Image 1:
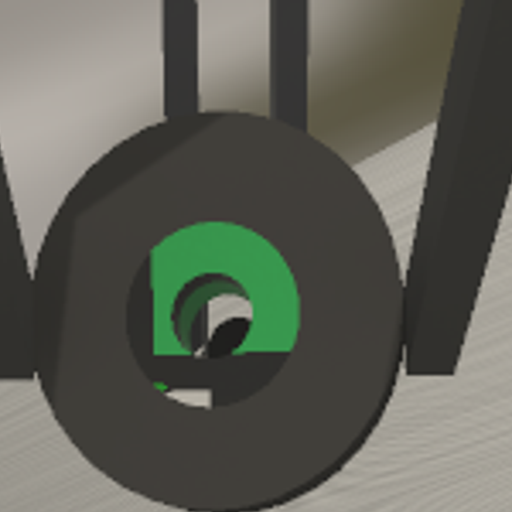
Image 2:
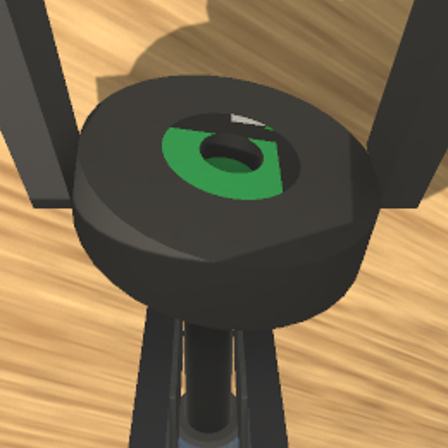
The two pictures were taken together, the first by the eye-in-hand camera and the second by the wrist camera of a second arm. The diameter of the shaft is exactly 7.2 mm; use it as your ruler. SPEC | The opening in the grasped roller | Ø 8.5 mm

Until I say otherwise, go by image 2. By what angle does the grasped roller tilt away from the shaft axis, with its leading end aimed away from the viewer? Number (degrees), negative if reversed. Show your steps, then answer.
If it were straight, the grasped roller would be seen about 54° from end-on
It's seen about 50° from end-on
Its rear end leans 54 - 50 = 4° toward the viewer, so its leading end points away from the viewer
Final answer: 4

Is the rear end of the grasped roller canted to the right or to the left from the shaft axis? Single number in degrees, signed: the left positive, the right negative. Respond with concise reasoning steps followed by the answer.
Leading end at (218, 213)
10 mm back along its center line: (231, 153)
If it were straight, that would be at (218, 149)
The difference has a component of 12.6 px to the right
At about 7.68 px/mm, that's 12.6 / 7.68 = 1.6 mm
Its rear end leans asin(1.6 / 10) = 9° that way, so its leading end points to the left
Final answer: -9

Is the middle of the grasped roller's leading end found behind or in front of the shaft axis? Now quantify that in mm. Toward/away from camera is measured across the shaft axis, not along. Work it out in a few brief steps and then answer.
Leading end at (218, 213), shaft at (208, 230)
Gap along the axis ≈ 3.6 mm
Pushed straight on, it lands at (218, 235)
Its miss has a component of 5.8 px toward the viewer
Scale that way ≈ 4.57 px/mm
Offset = 5.8 / 4.57 = 1.3 mm
Final answer: 1.3 mm in front

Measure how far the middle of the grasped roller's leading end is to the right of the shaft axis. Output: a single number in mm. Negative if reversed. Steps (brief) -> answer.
Leading end at (218, 213), shaft at (208, 230)
Gap along the axis ≈ 3.6 mm
Pushed straight on, it lands at (218, 235)
Its miss has a component of 9.8 px to the right
Scale that way ≈ 7.23 px/mm
Offset = 9.8 / 7.23 = 1.4 mm
Final answer: 1.4
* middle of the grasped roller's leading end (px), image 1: (227, 335)
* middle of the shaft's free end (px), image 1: (239, 350)
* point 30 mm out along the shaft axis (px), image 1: (243, 318)
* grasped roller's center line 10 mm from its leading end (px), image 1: (211, 316)
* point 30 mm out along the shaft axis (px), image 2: (208, 28)
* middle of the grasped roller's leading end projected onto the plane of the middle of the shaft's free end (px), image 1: (227, 338)

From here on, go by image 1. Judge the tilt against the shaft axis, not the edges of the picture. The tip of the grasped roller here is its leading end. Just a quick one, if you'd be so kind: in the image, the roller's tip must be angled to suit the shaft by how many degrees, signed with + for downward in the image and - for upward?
-5°

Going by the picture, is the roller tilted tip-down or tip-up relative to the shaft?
tip-down
